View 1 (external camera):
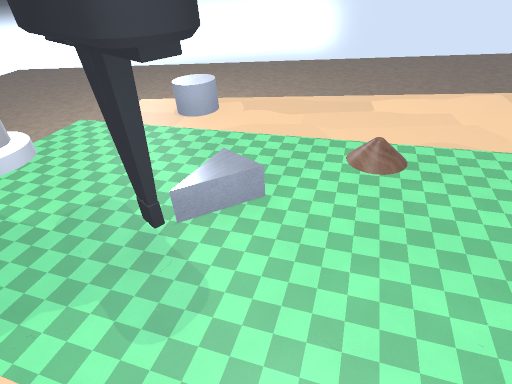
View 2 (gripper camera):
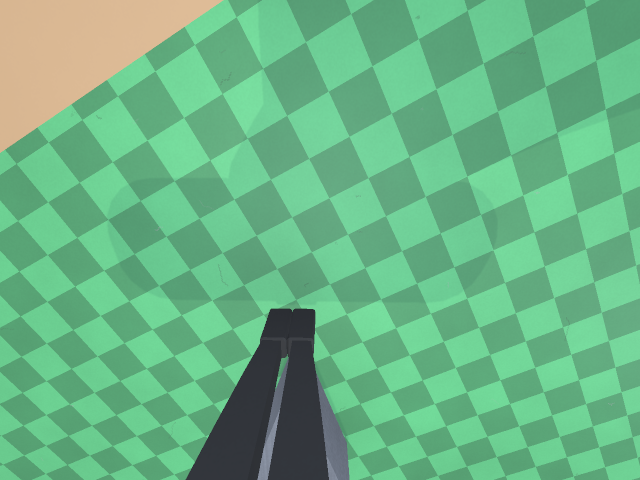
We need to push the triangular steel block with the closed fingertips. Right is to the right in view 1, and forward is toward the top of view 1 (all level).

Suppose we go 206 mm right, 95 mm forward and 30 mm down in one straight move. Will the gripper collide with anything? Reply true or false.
true
